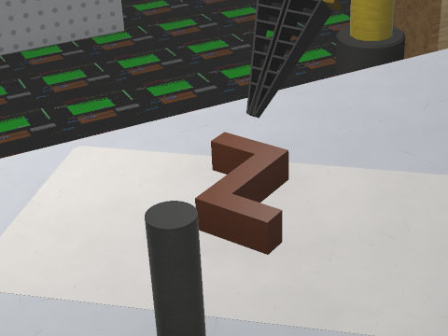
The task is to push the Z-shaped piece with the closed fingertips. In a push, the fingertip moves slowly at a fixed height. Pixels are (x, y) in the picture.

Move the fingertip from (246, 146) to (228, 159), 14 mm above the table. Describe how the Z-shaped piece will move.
It slides, and turns counterclockwise by about 5° (seen from above).
